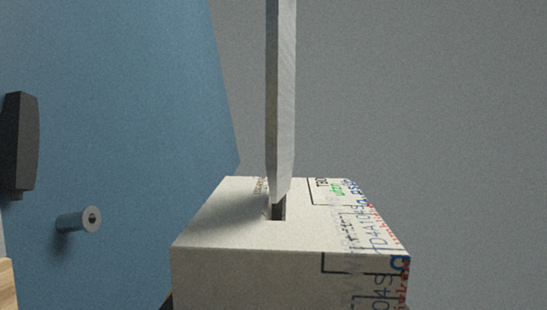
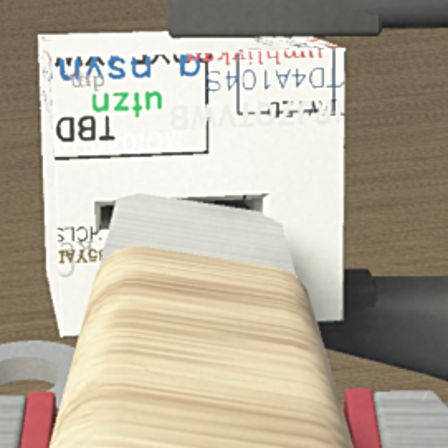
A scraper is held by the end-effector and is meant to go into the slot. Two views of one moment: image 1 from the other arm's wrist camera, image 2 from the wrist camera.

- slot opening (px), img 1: (275, 197)
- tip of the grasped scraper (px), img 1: (281, 195)
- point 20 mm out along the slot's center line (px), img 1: (276, 109)
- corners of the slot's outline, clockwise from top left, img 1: (271, 182), (283, 183), (281, 219), (264, 218)
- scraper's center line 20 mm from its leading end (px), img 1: (282, 104)
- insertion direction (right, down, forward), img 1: [-0.01, 0.98, 0.21]
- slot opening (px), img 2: (183, 215)
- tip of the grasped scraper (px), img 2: (198, 206)
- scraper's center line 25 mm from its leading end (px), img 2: (198, 254)
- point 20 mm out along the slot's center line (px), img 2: (209, 251)
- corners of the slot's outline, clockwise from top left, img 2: (100, 206), (264, 199), (264, 223), (101, 231)
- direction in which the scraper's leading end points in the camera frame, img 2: [0.00, -0.21, 0.98]
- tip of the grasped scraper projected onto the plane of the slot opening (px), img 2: (196, 204)
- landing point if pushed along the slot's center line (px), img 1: (281, 200)

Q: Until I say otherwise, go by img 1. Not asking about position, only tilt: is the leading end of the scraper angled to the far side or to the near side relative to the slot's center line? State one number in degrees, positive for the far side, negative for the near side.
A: -9.1

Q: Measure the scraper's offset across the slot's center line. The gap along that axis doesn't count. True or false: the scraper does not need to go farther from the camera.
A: False

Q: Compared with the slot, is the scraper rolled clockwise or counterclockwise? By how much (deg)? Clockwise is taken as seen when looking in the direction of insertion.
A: clockwise, 9.7°

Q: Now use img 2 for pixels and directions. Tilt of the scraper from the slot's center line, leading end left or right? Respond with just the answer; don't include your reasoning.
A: right

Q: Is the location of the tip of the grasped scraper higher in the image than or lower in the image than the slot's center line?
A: higher

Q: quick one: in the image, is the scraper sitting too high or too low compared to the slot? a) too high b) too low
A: a
